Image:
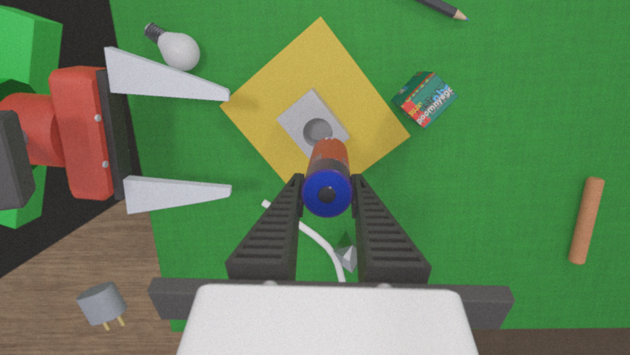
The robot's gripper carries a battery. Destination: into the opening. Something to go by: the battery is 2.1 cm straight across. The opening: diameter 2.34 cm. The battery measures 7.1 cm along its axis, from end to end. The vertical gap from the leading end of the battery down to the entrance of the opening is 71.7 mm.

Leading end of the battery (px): (329, 154)
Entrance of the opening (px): (317, 132)
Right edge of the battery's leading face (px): (347, 154)
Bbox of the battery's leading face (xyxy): [312, 136, 347, 171]
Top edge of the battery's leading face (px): (330, 136)
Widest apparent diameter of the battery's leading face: 35 px
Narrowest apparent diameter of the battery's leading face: 34 px
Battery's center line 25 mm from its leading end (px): (328, 165)
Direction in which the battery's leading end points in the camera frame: [0.07, -0.28, 0.96]
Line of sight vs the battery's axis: 13°
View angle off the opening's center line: 10°
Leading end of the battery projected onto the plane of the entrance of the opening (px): (329, 133)
